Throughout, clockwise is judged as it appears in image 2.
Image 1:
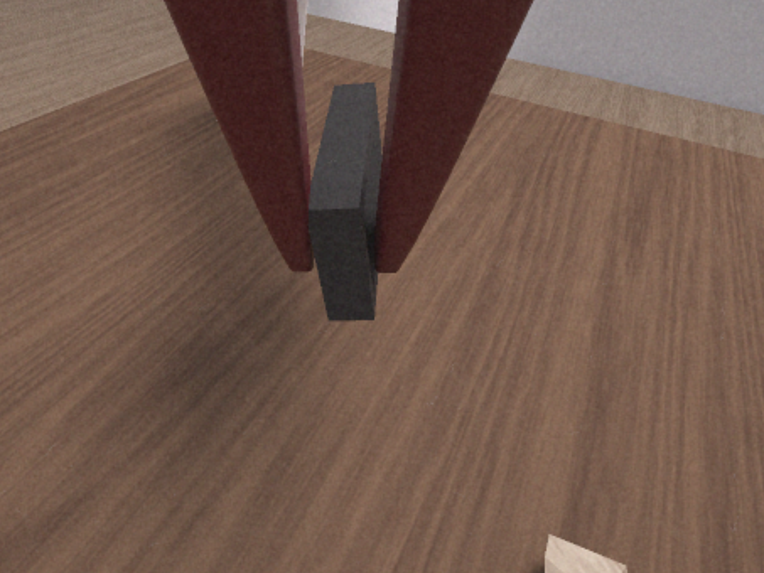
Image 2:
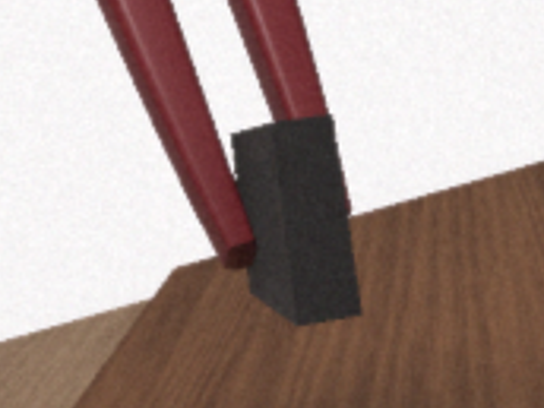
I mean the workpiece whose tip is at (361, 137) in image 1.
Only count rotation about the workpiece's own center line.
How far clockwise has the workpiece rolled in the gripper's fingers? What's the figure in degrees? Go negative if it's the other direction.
8
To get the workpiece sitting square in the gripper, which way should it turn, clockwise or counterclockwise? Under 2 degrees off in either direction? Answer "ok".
counterclockwise
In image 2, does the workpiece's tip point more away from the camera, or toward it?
toward
